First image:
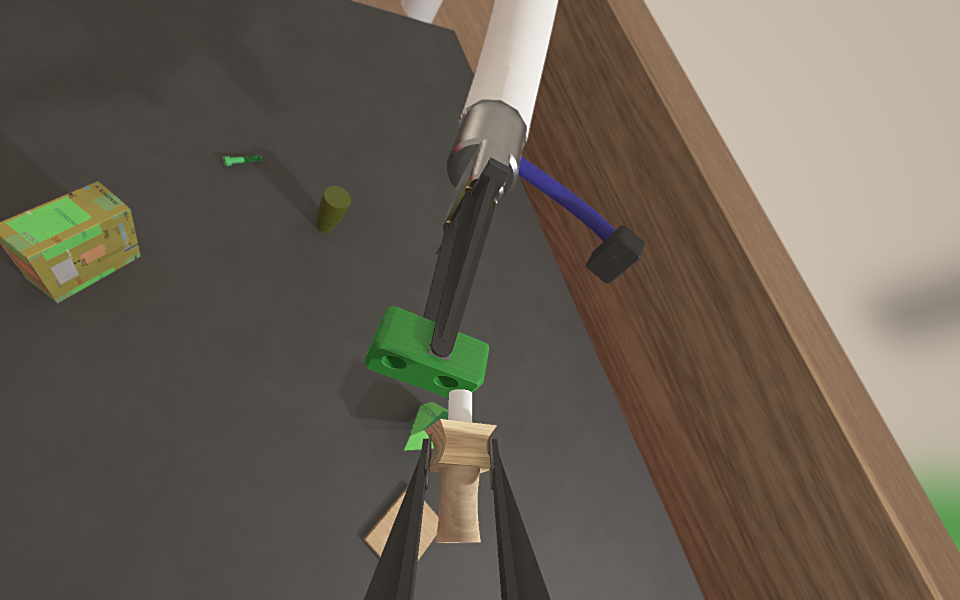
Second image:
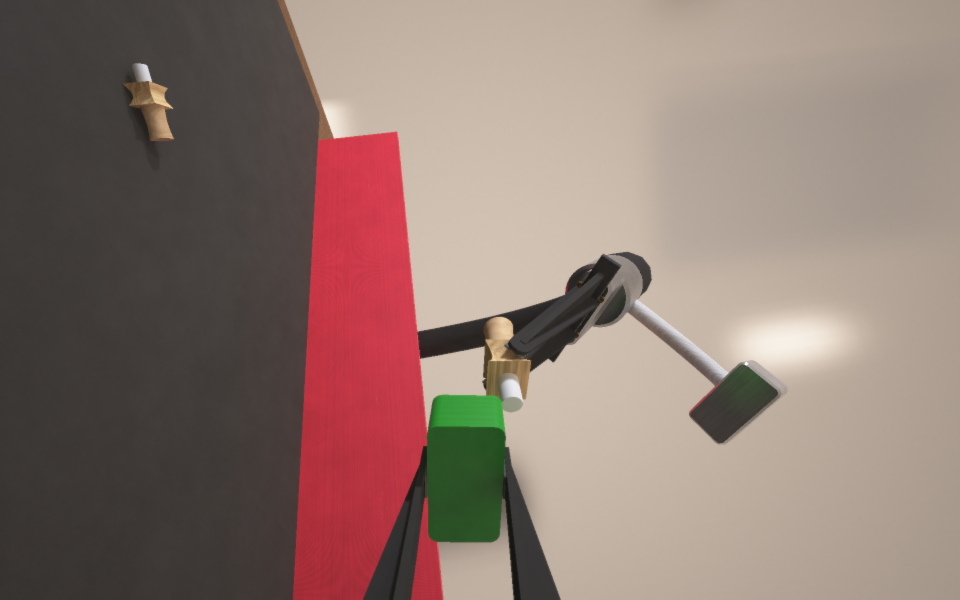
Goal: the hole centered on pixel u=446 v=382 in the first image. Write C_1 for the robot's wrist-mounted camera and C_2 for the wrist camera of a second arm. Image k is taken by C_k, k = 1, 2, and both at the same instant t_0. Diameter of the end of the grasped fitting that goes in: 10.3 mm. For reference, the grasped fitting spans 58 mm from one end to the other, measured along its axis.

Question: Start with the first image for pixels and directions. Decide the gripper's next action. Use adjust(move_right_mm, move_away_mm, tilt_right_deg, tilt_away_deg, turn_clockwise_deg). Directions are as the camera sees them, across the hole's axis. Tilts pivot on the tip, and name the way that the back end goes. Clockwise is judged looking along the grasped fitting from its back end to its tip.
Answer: adjust(-7.7, 15.7, -11, -7, 0)
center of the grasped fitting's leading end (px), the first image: [460, 392]
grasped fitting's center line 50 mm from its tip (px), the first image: [458, 519]
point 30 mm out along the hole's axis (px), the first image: [431, 441]
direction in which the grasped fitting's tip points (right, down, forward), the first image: [-0.01, -0.86, 0.52]
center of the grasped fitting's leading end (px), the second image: [512, 404]
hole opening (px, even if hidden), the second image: [473, 425]
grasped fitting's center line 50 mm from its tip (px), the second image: [499, 337]
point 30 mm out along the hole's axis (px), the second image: [473, 387]
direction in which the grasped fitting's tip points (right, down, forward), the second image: [0.07, 0.53, -0.84]
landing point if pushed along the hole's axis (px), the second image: [514, 420]
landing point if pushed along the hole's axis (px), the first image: [465, 370]
